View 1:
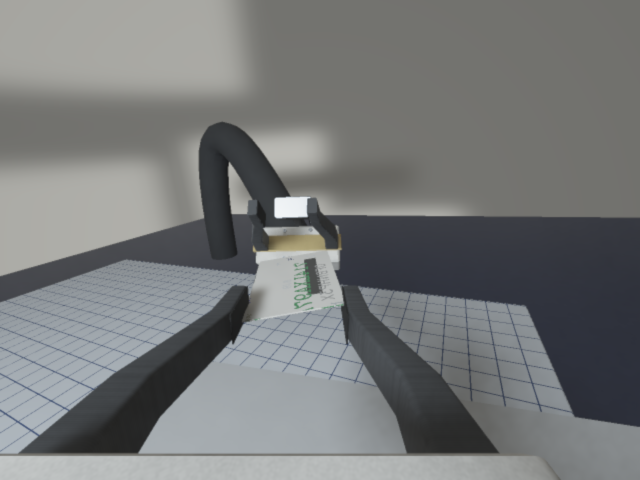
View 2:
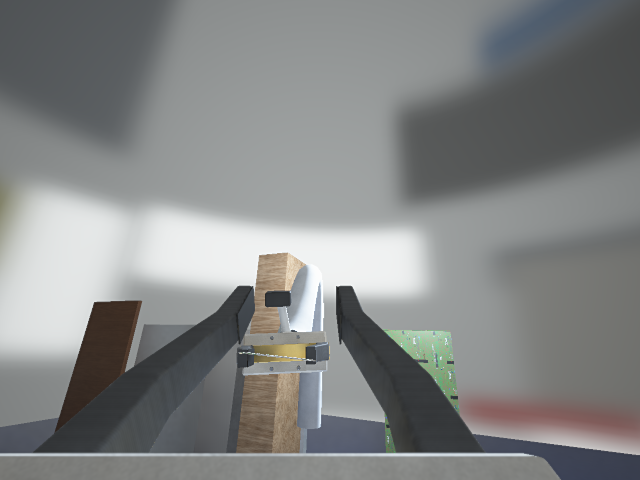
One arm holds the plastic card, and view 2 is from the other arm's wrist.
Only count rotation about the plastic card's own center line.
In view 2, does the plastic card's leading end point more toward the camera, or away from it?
toward
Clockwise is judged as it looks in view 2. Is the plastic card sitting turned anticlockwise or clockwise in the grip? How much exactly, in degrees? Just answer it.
clockwise, 8°
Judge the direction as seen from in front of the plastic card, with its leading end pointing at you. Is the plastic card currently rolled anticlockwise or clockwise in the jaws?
clockwise
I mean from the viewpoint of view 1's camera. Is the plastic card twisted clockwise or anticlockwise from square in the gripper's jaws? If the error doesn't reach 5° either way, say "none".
anticlockwise
